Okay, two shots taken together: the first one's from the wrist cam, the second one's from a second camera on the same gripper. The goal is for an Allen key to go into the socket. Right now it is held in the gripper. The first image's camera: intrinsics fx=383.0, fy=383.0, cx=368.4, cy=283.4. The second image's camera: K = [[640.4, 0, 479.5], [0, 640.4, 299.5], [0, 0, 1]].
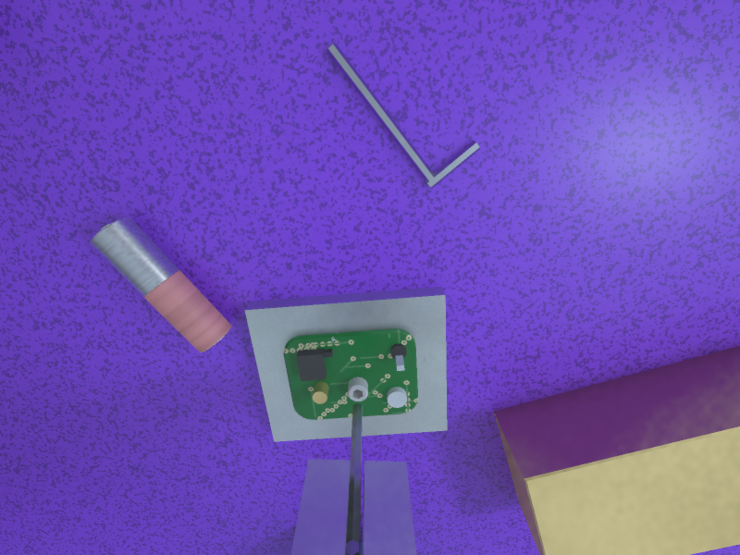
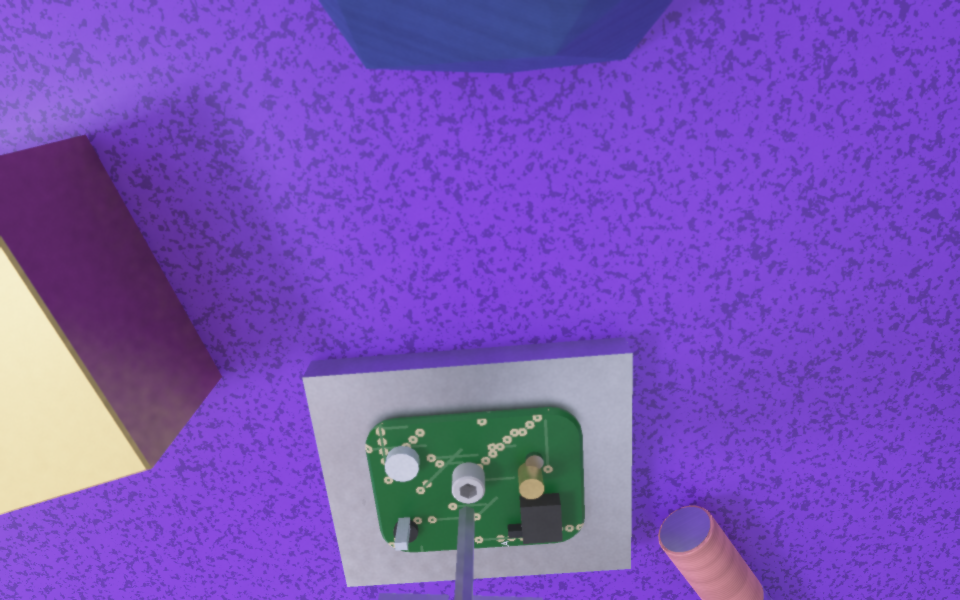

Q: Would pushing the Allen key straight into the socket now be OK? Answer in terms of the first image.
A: Yes. It's lined up and straight, so guide it straight in.
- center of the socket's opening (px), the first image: (357, 394)
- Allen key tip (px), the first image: (357, 406)
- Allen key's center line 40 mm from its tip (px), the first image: (354, 514)
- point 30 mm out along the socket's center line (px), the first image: (354, 460)
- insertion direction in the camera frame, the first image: [0.00, -0.36, 0.93]
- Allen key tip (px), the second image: (466, 512)
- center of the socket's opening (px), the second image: (468, 491)
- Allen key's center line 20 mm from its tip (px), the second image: (464, 588)
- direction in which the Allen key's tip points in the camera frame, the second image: [0.01, -0.38, 0.93]
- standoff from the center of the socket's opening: 7 mm
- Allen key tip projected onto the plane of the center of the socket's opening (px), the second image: (467, 490)
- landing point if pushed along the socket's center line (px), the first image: (358, 394)
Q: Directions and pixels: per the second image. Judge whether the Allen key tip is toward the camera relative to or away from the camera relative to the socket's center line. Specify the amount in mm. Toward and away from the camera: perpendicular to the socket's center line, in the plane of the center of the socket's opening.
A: 0 mm
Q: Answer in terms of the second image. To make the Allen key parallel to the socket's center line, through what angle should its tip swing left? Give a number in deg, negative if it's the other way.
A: 0
